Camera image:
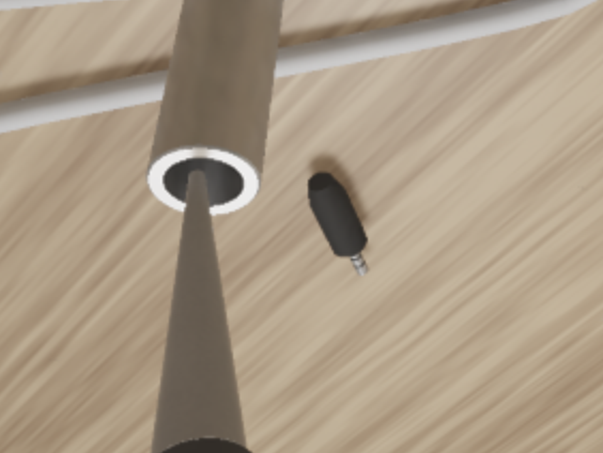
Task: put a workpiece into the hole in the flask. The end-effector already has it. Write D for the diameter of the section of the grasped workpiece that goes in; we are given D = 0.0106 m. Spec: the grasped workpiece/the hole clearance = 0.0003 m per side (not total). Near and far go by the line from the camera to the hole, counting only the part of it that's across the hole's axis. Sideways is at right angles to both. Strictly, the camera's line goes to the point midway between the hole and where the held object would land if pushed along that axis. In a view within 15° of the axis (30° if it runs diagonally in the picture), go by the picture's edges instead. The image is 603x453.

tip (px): [196, 175]
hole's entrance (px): [203, 182]
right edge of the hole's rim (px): [244, 187]
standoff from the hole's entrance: 1.4 mm
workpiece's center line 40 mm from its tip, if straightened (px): [151, 437]
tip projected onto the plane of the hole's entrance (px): [198, 168]
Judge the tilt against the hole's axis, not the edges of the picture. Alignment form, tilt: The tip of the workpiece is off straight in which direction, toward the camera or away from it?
The tip is off straight by 6° away from the camera.
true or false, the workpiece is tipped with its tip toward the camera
false
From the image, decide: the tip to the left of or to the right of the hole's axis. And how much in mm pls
left, 1.1 mm
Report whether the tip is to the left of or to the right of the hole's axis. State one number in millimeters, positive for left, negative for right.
1.1
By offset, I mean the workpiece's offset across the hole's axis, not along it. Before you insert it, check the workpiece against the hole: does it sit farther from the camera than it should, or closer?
Closer
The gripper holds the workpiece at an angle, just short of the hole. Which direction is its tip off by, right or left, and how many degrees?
Left, 7 degrees
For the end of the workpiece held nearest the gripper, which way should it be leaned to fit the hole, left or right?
left
